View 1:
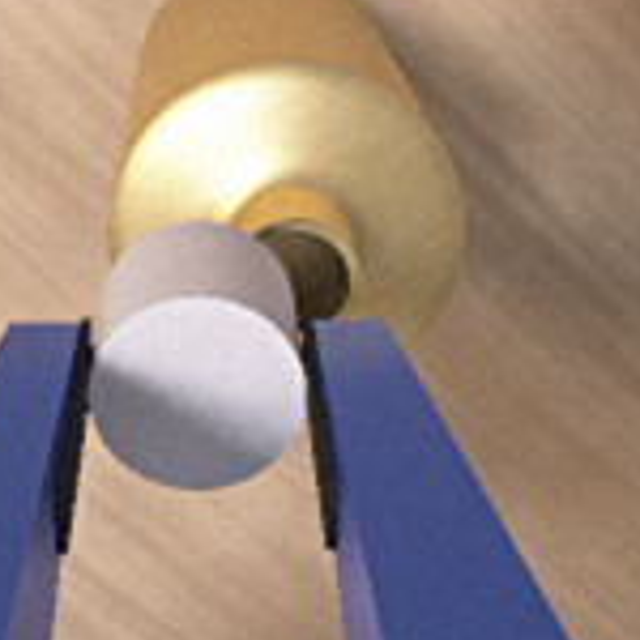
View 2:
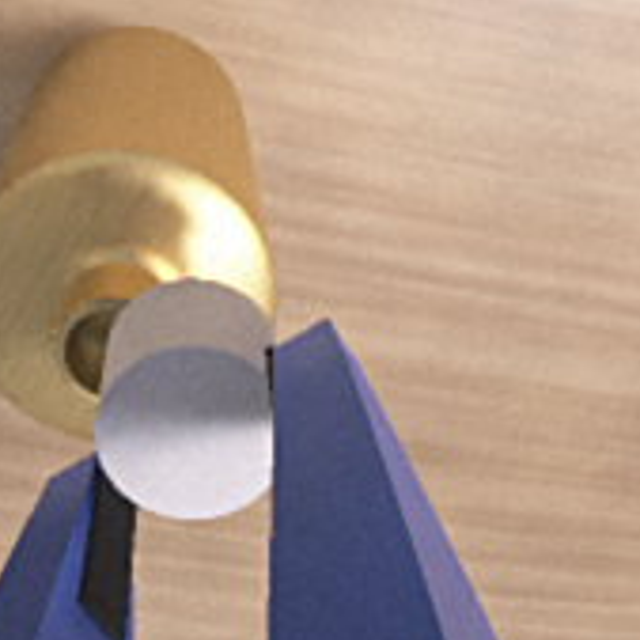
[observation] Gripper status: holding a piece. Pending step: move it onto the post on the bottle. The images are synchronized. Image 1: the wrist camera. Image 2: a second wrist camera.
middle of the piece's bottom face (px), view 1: [197, 308]
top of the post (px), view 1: [295, 282]
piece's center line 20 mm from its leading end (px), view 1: [197, 395]
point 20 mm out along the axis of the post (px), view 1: [307, 353]
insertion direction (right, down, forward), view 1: [-0.03, -0.17, 0.99]
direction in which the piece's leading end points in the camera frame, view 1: [-0.03, -0.20, 0.98]
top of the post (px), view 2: [112, 353]
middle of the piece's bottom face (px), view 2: [192, 356]
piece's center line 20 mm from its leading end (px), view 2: [192, 433]
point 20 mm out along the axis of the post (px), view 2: [105, 428]
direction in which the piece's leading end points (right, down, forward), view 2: [-0.04, -0.22, 0.98]
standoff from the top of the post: 10.9 mm
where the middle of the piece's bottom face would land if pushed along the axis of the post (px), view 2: [191, 319]
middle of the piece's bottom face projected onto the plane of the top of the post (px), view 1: [197, 272]

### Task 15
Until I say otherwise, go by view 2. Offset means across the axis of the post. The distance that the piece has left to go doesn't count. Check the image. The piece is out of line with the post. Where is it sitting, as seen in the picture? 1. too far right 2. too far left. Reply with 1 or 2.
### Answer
1

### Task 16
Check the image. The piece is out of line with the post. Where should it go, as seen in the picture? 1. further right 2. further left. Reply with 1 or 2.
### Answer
2

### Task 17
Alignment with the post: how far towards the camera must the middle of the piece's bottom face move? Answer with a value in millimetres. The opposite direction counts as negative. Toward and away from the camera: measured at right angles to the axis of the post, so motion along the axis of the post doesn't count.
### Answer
-5.0

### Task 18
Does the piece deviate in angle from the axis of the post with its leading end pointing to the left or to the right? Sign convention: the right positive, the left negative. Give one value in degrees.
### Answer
1

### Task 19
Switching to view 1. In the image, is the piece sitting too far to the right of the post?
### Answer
No

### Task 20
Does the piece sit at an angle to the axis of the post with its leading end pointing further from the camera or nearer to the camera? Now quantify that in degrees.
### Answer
nearer, 2 degrees
